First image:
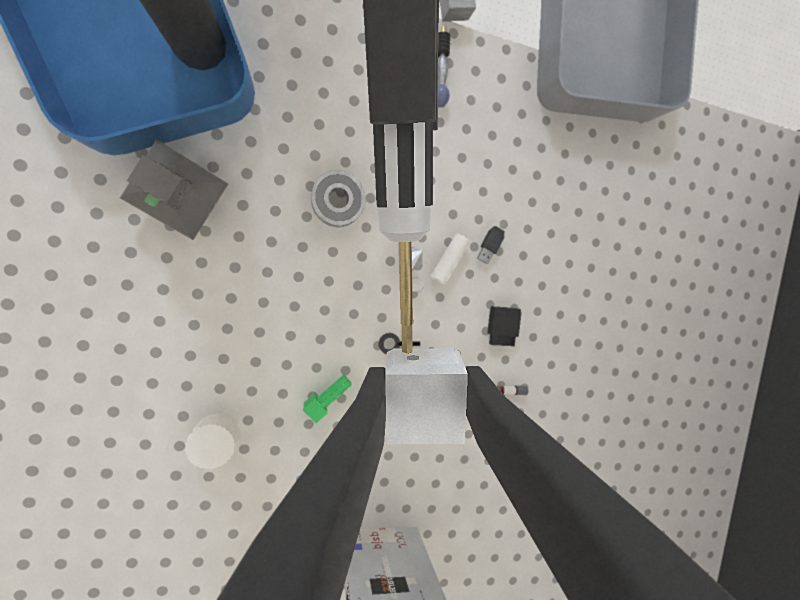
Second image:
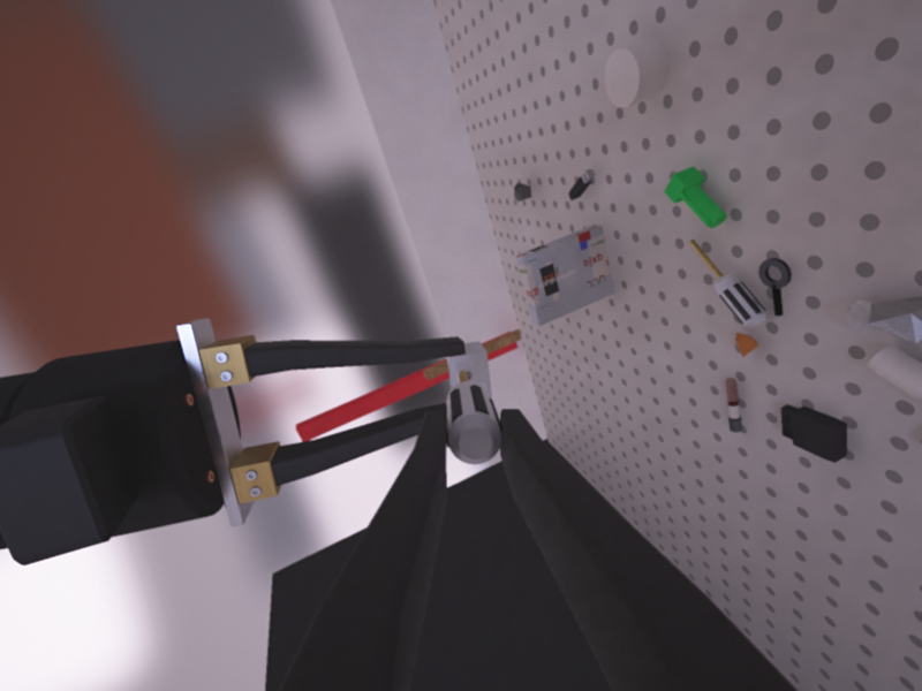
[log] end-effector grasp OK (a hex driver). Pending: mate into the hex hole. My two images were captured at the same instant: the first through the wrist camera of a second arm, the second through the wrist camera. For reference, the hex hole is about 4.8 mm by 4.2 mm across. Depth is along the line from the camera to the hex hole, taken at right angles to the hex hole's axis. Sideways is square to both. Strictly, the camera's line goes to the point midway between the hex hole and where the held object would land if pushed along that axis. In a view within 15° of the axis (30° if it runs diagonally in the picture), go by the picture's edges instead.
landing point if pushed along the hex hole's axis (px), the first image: [407, 360]
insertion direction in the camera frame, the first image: [0.01, 0.96, 0.28]

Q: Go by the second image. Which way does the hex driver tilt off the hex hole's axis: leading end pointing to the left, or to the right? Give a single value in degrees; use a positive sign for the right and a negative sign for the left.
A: 2

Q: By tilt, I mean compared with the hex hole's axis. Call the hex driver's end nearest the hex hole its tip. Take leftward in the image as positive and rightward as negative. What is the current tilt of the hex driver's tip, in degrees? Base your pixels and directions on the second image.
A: -2°

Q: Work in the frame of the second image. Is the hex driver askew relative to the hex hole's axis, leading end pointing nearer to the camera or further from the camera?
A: further

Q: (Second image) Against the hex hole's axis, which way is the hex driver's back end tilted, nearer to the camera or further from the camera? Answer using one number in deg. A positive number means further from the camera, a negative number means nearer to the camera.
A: -2
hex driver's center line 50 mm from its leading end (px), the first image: [403, 195]
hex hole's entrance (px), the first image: [413, 357]
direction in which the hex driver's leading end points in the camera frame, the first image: [0.03, 0.94, 0.33]

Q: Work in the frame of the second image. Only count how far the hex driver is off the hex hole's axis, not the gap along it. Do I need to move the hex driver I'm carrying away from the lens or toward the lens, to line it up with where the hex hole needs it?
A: I need to move it away from the lens.

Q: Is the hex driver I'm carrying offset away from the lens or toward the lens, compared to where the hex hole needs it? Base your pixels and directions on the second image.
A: It's offset toward the lens.
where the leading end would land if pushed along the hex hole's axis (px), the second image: [462, 372]
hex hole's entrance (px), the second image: [467, 375]
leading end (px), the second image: [462, 374]
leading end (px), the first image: [407, 351]

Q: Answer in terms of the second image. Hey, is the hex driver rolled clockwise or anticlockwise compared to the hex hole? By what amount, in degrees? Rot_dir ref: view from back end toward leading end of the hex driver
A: Can't tell exactly from this view: probably between 22° clockwise and 10° anticlockwise. A closer look or another angle would help.

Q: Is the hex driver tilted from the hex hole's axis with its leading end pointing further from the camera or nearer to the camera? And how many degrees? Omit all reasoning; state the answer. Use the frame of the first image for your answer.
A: further, 3°

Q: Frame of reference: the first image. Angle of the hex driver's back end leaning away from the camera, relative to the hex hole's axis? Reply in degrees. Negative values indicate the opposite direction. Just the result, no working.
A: -3
